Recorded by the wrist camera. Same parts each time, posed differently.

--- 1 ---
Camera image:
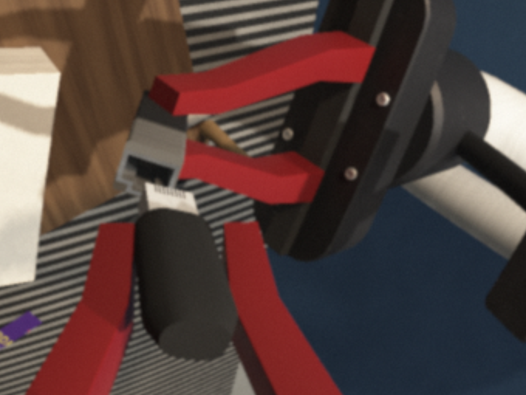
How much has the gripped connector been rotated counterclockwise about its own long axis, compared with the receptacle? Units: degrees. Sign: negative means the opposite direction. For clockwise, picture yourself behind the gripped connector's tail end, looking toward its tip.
0

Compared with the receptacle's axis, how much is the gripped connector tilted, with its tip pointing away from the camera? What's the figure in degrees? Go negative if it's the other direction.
-1

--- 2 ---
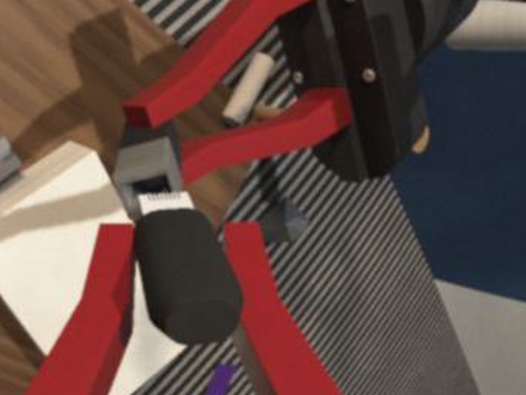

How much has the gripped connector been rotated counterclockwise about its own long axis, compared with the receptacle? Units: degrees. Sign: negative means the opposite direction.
-16

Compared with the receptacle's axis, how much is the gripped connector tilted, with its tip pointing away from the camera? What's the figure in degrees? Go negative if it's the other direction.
3

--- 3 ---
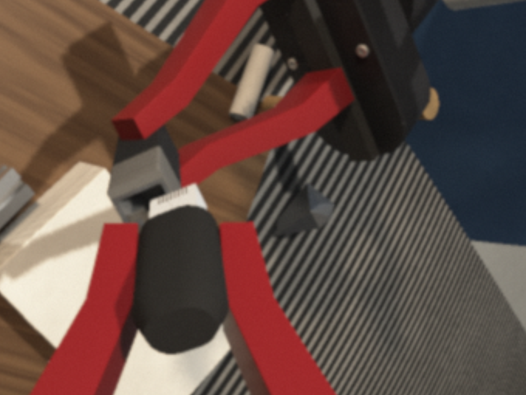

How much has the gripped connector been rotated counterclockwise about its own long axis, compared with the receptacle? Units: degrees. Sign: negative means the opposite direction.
-2

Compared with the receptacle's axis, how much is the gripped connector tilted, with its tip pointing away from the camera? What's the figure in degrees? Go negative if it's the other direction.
-1

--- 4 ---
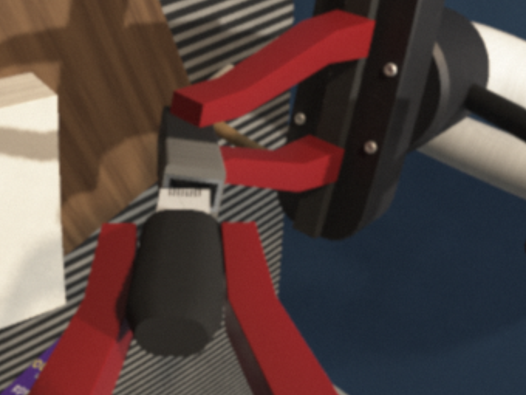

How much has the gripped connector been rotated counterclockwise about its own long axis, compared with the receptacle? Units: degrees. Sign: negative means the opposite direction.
9

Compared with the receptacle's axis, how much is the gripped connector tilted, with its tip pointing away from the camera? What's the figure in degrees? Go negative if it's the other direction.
1

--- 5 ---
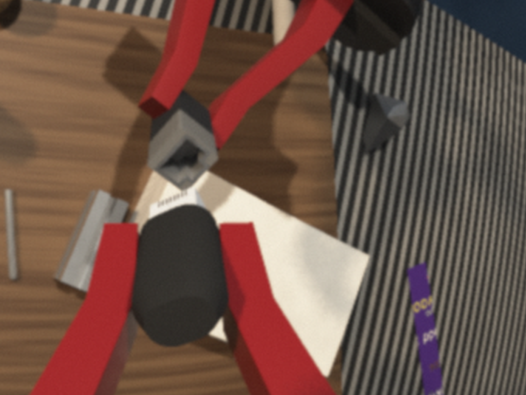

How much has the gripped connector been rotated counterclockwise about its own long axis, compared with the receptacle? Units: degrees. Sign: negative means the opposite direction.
-25

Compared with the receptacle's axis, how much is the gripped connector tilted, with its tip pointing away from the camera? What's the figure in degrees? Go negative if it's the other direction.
4

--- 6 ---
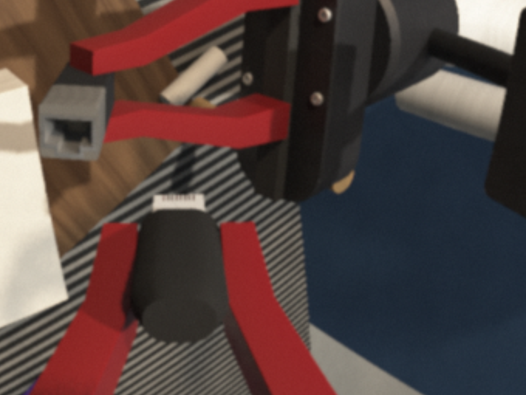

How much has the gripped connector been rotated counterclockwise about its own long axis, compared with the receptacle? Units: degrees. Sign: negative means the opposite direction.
3

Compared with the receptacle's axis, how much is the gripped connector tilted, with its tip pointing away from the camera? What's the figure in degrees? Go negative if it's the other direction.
5

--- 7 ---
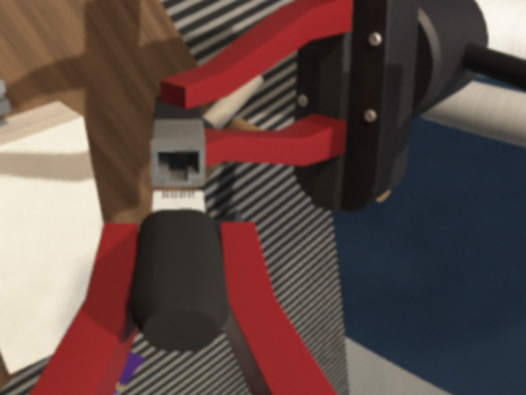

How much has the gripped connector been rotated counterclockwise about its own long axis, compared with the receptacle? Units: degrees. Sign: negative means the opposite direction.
0

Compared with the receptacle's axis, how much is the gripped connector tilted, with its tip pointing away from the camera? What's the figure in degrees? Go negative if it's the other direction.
0

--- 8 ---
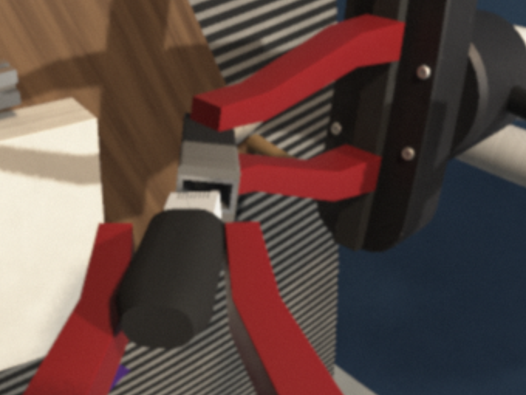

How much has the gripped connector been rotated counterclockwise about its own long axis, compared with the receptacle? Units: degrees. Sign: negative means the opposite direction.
12

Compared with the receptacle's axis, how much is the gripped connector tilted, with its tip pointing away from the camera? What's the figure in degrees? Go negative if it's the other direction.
1
